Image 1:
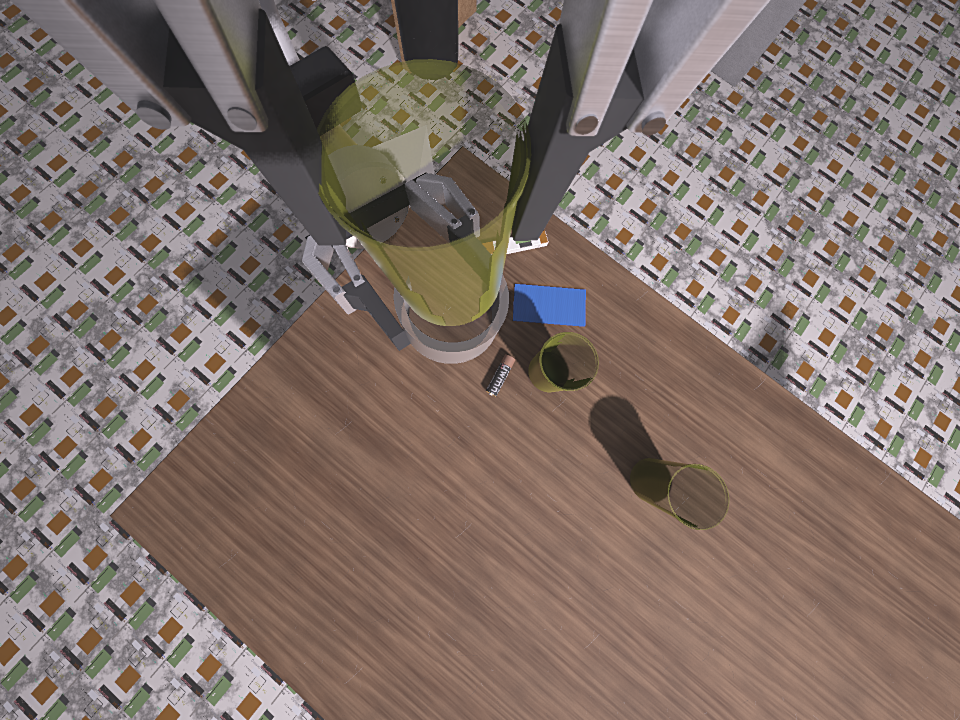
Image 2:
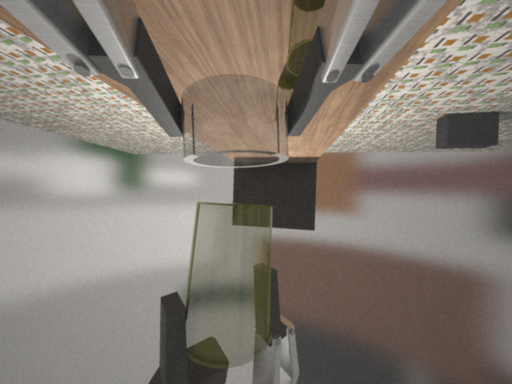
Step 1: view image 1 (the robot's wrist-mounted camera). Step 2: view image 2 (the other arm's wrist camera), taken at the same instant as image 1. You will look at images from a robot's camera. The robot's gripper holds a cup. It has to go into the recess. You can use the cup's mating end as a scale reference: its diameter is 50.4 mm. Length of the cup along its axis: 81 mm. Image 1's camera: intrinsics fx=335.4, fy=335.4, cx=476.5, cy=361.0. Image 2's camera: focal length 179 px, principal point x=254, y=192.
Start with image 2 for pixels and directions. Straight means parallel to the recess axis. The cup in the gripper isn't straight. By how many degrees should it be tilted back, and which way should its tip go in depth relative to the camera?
3.5°, tip toward the camera
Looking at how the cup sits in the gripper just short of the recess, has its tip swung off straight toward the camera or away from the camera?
Its tip has swung 3.5° away from the camera.
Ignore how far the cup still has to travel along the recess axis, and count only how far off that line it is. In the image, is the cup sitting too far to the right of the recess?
No
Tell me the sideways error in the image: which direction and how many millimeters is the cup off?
Left, 2 mm
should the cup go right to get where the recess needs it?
yes
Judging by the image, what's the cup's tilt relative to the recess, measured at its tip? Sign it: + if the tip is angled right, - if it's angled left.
6.0°
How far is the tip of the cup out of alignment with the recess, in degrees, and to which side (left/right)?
6.0 degrees, right
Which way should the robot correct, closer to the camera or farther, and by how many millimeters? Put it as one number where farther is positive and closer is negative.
-1 mm
